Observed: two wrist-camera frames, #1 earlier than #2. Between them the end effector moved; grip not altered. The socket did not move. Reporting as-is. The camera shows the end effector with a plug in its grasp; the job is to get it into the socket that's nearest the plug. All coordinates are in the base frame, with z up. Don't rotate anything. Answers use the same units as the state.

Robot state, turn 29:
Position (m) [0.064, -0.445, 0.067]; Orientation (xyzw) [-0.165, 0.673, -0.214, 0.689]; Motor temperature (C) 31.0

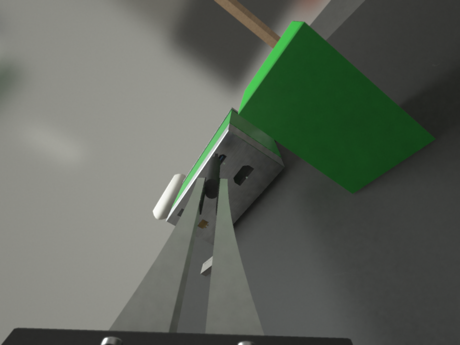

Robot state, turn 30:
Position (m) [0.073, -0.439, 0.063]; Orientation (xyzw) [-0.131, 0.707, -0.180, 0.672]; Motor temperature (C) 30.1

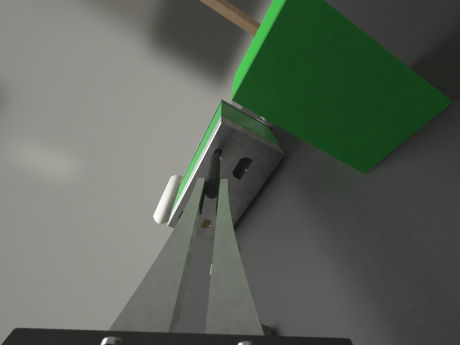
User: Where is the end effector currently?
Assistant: [0.073, -0.439, 0.063]

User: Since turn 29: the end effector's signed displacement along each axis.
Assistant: [0.009, 0.006, -0.004]

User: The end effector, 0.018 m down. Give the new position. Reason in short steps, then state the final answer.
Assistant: Now at [0.073, -0.439, 0.063]
Move by [0.000, 0.000, -0.018]
x: 0.073 + 0.000 = 0.073
y: -0.439 + 0.000 = -0.439
z: 0.063 - 0.018 = 0.045
Final answer: [0.073, -0.439, 0.045]
